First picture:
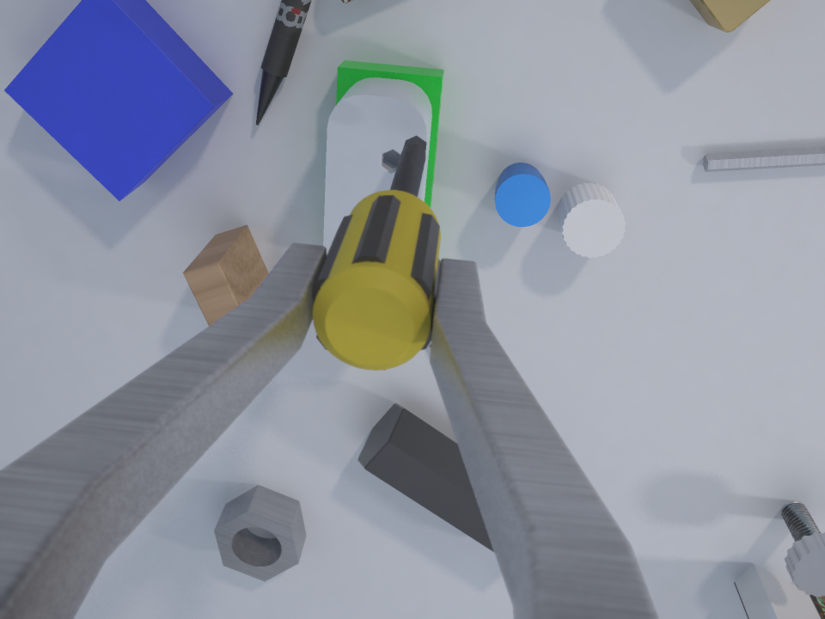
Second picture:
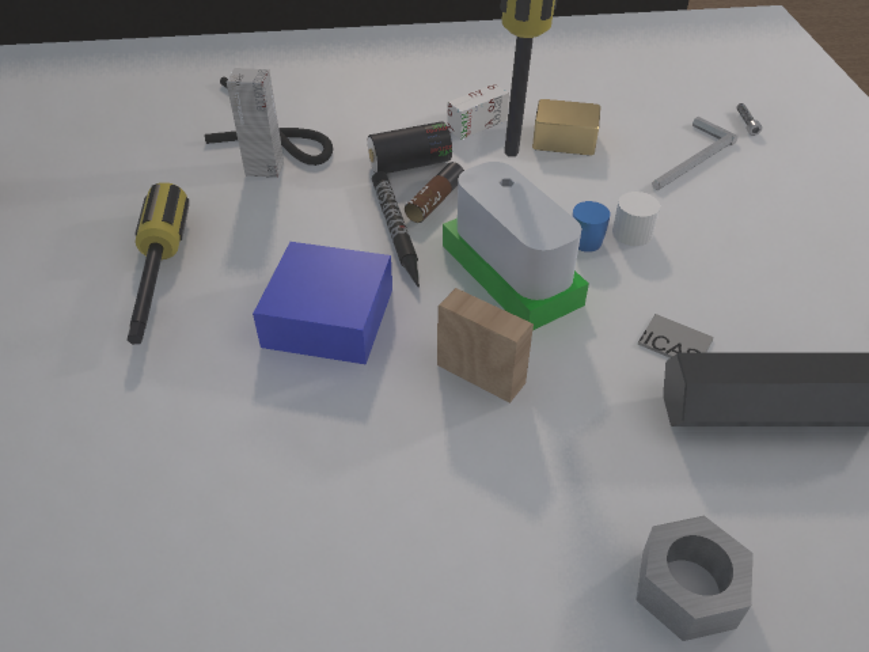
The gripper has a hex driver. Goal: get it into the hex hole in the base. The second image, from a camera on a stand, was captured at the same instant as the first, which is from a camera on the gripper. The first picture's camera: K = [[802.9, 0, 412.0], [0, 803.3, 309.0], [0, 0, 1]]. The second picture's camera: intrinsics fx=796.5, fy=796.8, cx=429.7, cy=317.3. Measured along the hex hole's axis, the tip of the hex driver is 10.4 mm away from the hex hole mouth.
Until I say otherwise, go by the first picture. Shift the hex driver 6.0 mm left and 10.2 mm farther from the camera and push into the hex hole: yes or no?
No. Swing the hex driver's back end 2° closer to the camera, pivoting on its tip. Then make that move, and guide it straight in.
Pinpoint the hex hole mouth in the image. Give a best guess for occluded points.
[391, 161]
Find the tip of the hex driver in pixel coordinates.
[415, 146]
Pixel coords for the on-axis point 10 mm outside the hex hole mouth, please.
[388, 169]
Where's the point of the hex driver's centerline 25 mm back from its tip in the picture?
[409, 171]
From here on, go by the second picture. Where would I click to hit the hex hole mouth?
[506, 182]
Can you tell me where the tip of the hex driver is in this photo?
[511, 153]
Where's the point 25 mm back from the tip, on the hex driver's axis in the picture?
[516, 113]
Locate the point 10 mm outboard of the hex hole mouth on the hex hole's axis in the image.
[508, 166]
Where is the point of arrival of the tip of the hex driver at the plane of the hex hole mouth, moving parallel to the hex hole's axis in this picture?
[510, 169]
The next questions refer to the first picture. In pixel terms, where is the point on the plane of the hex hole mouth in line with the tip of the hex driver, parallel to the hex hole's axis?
[417, 139]
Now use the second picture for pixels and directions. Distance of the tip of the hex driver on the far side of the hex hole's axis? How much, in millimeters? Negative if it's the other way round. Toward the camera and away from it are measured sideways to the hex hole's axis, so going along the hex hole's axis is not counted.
11.8
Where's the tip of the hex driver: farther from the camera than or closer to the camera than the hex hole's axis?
Farther
